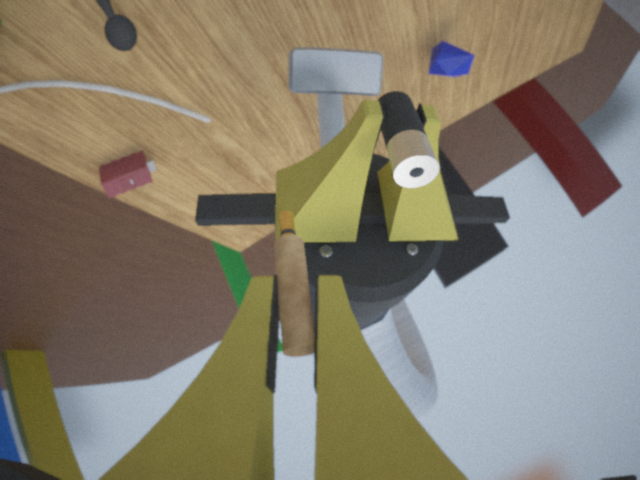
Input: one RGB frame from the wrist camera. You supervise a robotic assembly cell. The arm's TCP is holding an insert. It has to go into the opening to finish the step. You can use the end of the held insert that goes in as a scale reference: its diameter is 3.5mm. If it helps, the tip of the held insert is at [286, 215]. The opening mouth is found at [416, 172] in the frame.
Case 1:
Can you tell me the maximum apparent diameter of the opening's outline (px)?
16
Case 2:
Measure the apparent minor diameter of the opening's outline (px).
10
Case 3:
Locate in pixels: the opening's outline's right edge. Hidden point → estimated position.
[424, 171]
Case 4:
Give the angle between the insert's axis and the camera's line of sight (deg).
49
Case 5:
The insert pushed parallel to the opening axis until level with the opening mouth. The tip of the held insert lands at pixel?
[286, 193]
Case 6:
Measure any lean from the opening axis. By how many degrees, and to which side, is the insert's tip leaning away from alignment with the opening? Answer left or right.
4 degrees, left
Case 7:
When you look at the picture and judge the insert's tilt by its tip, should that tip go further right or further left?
The tip should go further right.
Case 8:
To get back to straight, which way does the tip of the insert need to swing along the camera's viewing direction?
Toward the camera
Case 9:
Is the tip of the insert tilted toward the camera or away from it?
away
